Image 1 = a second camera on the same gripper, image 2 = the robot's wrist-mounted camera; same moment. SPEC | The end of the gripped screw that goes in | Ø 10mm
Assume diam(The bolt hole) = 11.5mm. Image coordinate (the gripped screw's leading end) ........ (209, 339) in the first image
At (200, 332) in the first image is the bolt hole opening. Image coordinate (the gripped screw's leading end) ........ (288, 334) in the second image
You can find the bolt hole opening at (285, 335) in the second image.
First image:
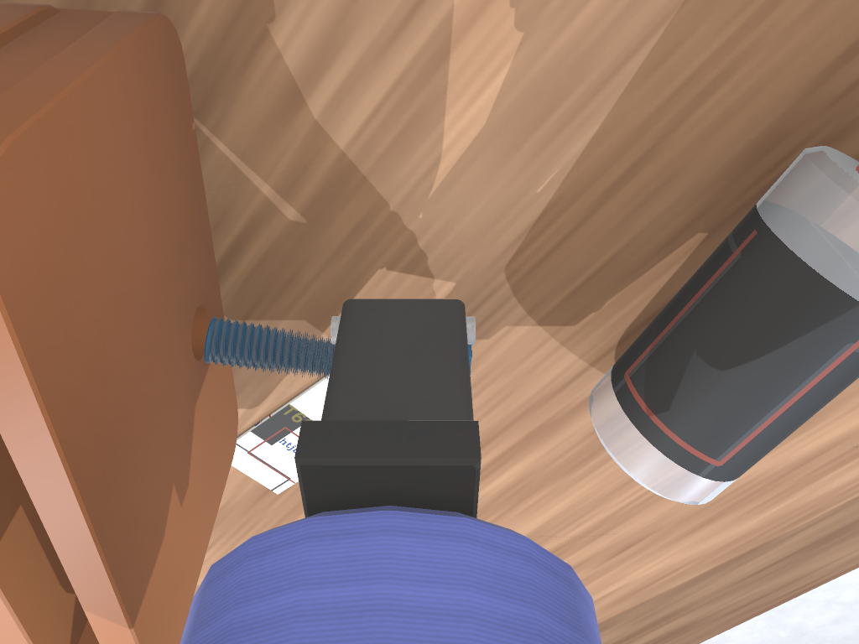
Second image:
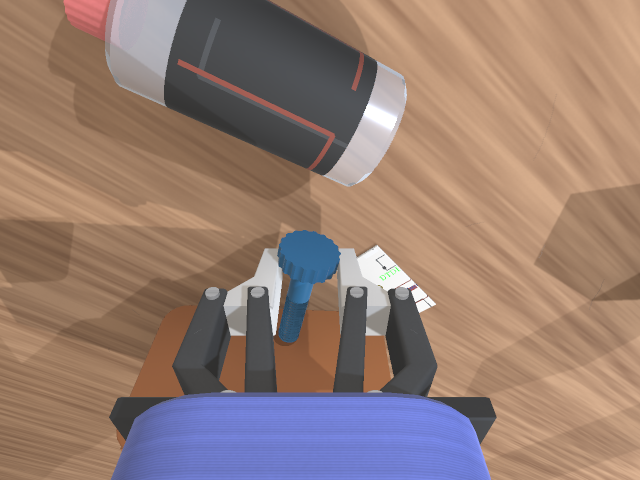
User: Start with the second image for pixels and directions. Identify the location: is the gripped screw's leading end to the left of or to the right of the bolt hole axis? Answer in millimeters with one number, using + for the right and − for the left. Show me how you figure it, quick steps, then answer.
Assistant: Tip at (288, 334), bolt hole at (285, 335)
Gap along the axis ≈ 1.8 mm
Pushed straight in, it lands at (288, 336)
Its miss has a component of 2.8 px to the right
Scale that way ≈ 2.14 px/mm
Offset = 2.8 / 2.14 = 1.3 mm
Answer: +1.3
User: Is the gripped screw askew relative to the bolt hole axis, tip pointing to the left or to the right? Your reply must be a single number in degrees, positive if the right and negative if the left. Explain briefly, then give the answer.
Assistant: Tip at (288, 334)
50 mm back along its center line: (309, 253)
If it were straight, that would be at (289, 252)
The difference has a component of 19.7 px to the right
At about 2.61 px/mm, that's 19.7 / 2.61 = 7.5 mm
Its back end leans asin(7.5 / 50) = 9° that way, so its tip points to the left
Answer: -9
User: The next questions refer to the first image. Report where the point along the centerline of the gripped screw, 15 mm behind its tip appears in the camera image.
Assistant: (283, 351)
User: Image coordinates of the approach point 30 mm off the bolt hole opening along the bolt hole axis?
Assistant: (347, 339)
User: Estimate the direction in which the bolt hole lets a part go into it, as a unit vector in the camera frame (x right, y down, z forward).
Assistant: [-1.00, -0.05, -0.04]
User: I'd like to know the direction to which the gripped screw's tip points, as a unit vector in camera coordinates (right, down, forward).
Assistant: [-0.98, -0.16, -0.14]
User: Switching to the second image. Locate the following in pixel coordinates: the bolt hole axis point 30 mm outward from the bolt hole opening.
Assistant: (285, 291)
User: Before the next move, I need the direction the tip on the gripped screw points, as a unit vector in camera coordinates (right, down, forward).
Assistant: [-0.21, 0.77, 0.60]
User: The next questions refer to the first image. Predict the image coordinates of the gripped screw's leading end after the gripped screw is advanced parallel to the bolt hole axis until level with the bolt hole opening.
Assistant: (200, 339)
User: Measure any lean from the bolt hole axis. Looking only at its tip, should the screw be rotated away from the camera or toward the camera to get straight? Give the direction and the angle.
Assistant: Away from the camera, 6°
